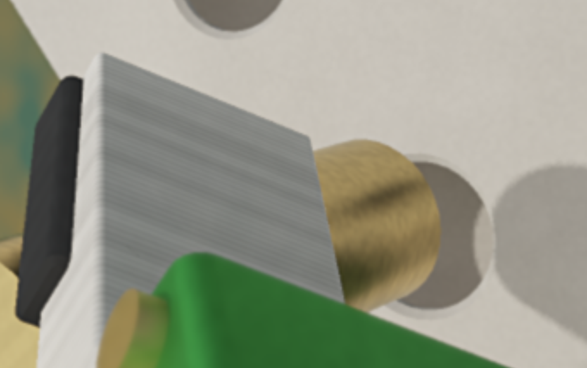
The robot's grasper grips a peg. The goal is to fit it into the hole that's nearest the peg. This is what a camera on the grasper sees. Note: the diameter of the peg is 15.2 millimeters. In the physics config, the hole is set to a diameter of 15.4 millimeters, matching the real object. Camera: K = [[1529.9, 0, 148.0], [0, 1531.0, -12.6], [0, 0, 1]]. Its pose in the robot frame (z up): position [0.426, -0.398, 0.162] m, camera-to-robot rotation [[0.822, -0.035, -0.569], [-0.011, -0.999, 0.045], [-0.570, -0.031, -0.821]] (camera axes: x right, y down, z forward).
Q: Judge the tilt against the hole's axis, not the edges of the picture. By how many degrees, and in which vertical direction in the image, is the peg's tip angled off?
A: 4° up
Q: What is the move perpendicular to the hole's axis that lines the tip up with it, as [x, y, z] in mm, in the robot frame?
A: [-3.2, -3.5, 0.0]
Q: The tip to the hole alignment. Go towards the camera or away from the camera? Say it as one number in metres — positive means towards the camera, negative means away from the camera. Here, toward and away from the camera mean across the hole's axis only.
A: -0.004
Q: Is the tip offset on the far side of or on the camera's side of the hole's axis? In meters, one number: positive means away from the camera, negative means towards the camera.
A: -0.004
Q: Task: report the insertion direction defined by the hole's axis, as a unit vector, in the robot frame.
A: [0.00, 0.00, -1.00]
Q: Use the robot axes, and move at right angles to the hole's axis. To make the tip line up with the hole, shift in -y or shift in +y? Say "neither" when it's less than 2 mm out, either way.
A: -y
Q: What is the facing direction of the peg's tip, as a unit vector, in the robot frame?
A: [0.11, 0.11, -0.99]
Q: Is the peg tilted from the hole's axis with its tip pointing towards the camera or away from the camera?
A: Towards
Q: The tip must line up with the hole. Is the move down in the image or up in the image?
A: Down
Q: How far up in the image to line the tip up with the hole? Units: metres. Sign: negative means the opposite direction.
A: -0.003
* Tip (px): (368, 220)
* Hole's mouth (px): (419, 236)
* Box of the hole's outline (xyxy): [353, 161, 489, 311]
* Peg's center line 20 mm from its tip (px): (237, 267)
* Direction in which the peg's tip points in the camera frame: [0.65, -0.08, 0.75]
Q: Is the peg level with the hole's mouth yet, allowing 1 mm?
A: No
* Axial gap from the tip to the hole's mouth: 0.018 m
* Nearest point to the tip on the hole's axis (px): (338, 256)
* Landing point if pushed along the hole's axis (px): (448, 203)
